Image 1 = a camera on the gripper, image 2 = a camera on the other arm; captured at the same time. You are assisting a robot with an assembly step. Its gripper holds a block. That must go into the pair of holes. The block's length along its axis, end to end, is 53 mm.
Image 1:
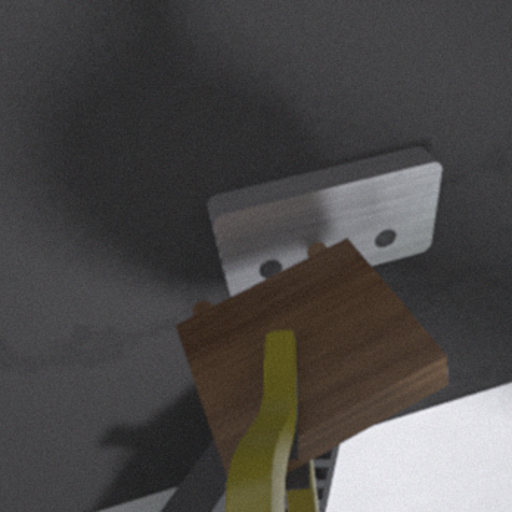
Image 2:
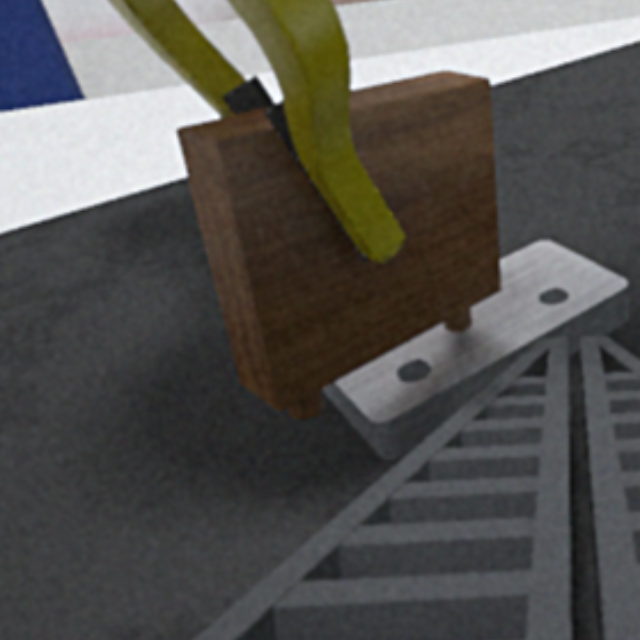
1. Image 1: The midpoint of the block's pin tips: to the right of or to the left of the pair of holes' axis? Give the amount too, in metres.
Left, 0.021 m
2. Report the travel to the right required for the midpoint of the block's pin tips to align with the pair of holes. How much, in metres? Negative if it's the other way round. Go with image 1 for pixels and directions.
0.021
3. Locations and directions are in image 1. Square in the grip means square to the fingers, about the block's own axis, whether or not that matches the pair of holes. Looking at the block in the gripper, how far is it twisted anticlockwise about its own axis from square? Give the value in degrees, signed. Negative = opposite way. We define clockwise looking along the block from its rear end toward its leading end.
5
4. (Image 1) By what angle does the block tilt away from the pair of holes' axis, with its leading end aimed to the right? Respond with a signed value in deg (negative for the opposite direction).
-6
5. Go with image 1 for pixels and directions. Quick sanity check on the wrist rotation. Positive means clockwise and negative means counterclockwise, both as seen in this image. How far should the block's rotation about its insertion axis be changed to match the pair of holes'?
11°
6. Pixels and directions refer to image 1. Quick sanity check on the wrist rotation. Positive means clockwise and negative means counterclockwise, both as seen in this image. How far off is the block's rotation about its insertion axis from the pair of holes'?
-11°
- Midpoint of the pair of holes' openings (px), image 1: (329, 254)
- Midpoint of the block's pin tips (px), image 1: (259, 277)
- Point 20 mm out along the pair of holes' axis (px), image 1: (354, 298)
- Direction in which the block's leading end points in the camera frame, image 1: [-0.39, -0.63, 0.68]
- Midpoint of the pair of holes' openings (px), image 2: (488, 330)
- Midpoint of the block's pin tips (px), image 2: (389, 365)
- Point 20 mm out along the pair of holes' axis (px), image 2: (473, 251)
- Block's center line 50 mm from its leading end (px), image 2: (354, 117)
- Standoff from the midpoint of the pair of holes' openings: 0.003 m
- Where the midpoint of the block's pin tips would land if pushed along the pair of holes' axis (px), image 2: (393, 378)
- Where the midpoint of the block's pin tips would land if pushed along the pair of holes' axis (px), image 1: (256, 270)
